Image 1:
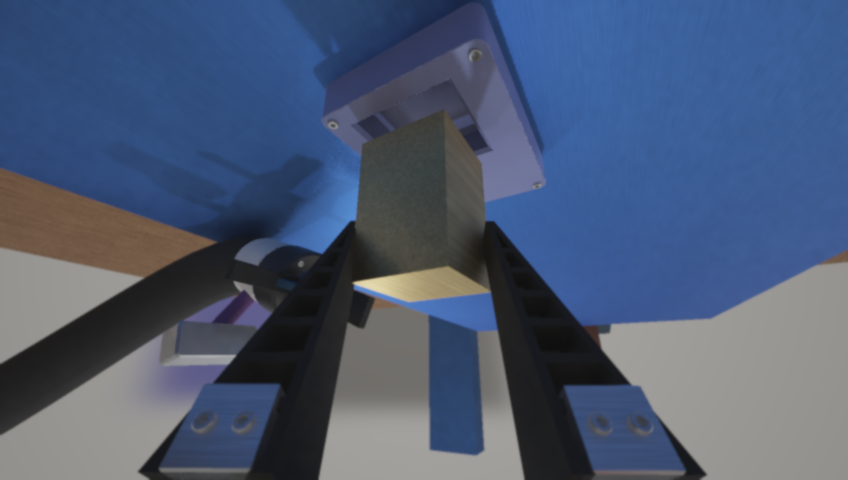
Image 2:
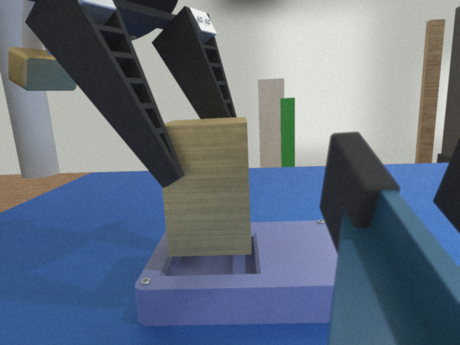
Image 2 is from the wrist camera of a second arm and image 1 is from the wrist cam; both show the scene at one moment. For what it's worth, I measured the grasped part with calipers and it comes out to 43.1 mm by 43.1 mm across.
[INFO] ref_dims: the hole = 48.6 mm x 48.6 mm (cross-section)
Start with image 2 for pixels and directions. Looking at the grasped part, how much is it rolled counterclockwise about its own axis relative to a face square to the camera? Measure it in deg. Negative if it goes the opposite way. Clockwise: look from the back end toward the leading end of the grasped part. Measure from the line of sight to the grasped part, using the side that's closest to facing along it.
-6
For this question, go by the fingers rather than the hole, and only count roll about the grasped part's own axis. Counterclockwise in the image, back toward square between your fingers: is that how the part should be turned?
No
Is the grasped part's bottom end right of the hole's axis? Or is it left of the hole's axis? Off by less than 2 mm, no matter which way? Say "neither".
neither
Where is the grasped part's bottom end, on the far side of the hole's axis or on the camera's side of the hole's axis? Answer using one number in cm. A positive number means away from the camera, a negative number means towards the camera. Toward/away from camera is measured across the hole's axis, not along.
-0.1
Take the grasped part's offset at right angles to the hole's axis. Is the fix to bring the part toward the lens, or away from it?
Away from the lens, 1 mm.
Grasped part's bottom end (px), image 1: (424, 153)
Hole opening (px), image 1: (425, 138)
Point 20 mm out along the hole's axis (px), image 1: (425, 172)
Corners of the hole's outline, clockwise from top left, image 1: (356, 126), (448, 83), (488, 149), (410, 175)
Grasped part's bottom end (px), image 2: (213, 238)
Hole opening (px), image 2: (213, 251)
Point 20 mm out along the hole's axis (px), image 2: (211, 219)
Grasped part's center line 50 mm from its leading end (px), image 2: (208, 153)
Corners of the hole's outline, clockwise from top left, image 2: (180, 235), (253, 233), (256, 271), (163, 274)
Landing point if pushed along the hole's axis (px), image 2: (214, 252)
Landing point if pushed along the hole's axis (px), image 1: (424, 139)
